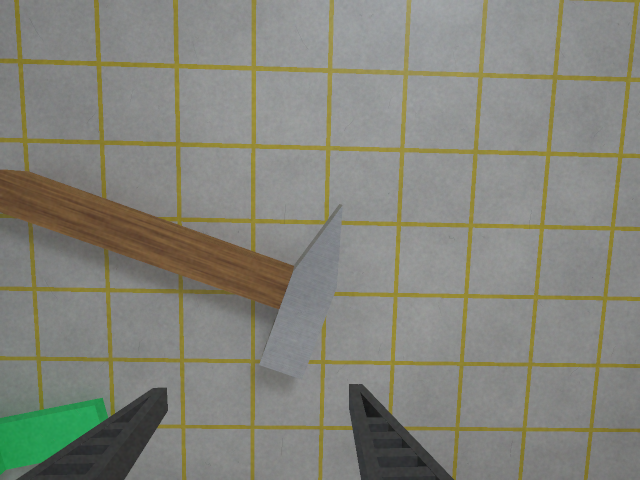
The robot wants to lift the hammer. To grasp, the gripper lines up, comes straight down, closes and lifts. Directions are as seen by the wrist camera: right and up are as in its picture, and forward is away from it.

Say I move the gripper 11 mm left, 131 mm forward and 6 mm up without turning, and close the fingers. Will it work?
No.
